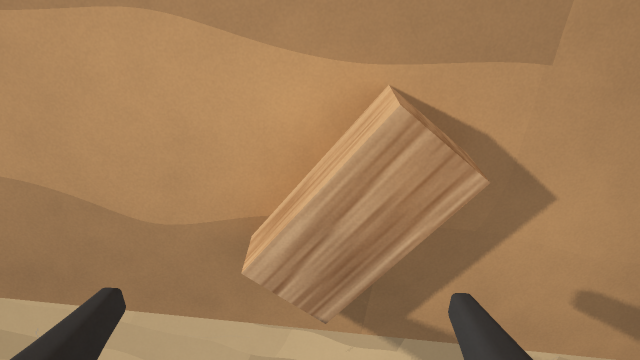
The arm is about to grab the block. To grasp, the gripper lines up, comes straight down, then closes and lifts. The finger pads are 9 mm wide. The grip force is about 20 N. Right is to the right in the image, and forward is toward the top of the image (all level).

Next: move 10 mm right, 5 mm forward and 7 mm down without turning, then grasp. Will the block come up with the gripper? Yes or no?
No
